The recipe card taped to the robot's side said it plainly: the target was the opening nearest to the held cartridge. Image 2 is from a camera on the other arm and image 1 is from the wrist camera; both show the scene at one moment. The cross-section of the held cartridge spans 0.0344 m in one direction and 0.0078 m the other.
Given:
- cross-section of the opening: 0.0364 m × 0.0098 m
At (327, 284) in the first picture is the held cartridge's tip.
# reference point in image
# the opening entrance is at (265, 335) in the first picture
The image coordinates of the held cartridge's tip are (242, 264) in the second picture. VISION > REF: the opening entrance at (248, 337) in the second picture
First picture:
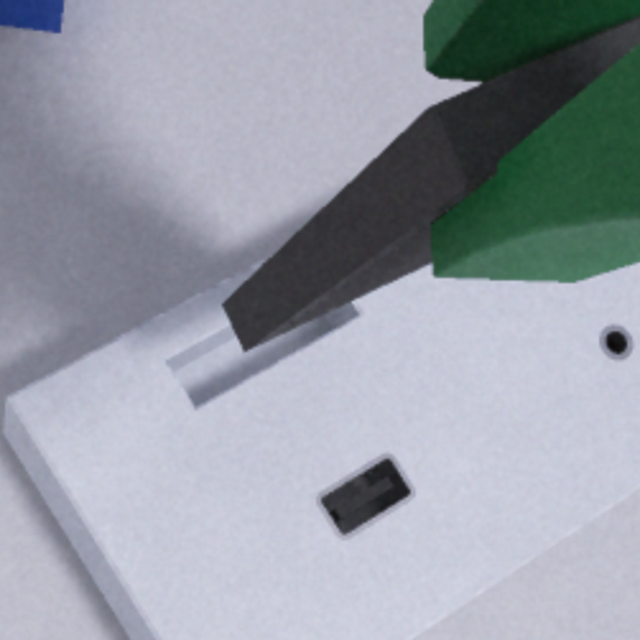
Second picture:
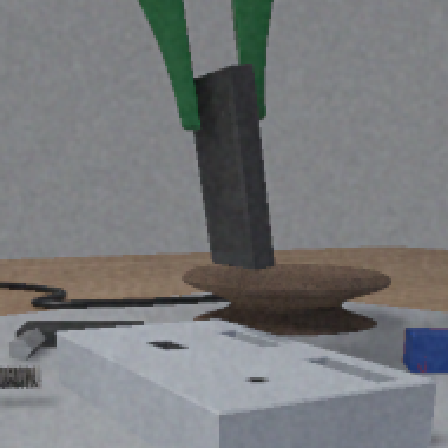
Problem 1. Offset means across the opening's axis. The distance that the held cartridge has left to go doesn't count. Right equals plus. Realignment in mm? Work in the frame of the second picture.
2.8 mm

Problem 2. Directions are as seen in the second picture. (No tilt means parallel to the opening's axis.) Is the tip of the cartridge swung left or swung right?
It's swung right.

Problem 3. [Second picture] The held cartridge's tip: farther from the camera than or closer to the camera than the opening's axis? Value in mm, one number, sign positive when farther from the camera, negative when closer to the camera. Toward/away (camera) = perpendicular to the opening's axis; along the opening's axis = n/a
-1.9

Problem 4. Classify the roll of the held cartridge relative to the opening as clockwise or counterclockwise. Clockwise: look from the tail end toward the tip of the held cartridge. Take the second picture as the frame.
Clockwise

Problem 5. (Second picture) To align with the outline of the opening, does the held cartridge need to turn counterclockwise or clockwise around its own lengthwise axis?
Counterclockwise

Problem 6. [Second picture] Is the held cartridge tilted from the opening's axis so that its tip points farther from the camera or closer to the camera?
Farther

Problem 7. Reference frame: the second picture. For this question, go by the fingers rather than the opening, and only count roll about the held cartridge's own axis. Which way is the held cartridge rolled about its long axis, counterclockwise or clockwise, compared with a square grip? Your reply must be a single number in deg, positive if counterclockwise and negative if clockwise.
24.5
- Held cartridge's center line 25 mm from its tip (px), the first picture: (407, 223)
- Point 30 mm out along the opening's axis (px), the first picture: (322, 255)
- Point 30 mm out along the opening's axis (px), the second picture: (249, 254)
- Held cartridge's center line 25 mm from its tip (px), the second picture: (232, 191)
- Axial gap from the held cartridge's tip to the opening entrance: 26.6 mm
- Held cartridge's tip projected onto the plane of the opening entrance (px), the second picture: (241, 338)
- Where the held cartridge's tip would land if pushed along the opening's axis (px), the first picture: (276, 351)
